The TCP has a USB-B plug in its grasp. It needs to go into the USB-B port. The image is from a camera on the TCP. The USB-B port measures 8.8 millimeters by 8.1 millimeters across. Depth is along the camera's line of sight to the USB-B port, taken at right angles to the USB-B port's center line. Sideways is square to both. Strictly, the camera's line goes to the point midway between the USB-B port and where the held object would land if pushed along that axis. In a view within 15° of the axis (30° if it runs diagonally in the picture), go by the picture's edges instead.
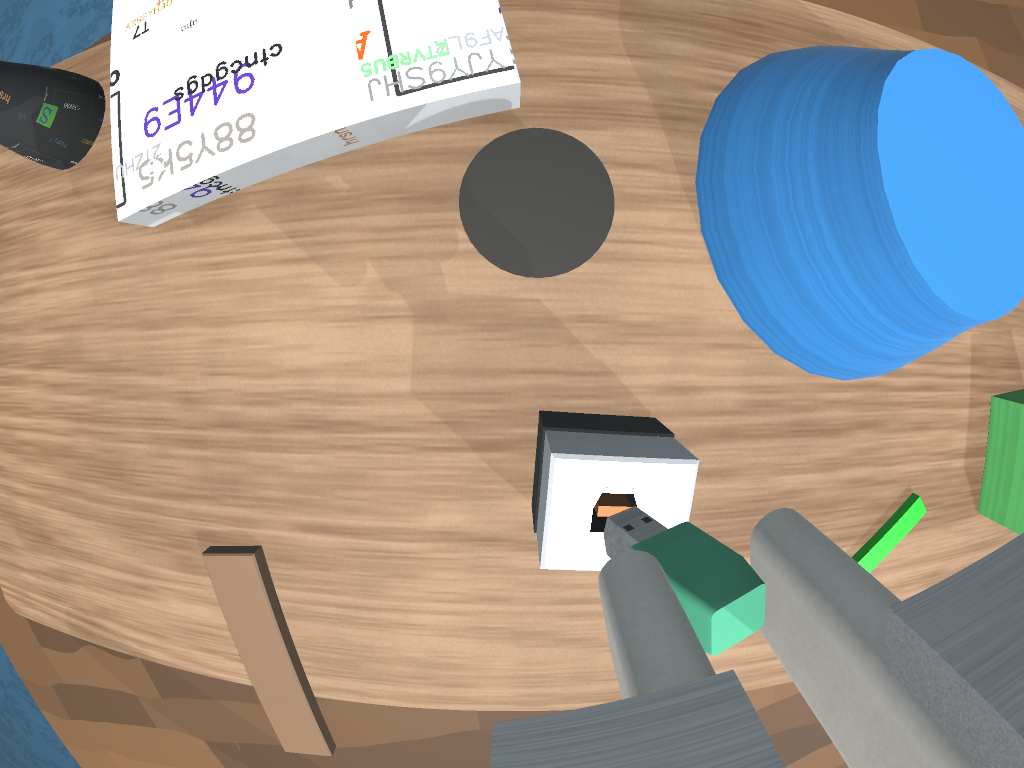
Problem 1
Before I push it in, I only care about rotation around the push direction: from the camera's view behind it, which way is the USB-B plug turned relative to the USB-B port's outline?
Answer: Counterclockwise
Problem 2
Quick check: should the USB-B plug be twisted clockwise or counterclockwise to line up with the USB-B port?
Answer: clockwise
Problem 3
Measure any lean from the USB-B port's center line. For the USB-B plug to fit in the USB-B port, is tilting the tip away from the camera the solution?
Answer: Yes
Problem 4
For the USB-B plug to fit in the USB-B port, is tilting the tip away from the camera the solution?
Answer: Yes
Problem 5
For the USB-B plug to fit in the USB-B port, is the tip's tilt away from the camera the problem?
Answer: No
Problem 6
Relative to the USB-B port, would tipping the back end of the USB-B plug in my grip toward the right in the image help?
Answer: No
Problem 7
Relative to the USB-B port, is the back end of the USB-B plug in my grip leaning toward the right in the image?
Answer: Yes
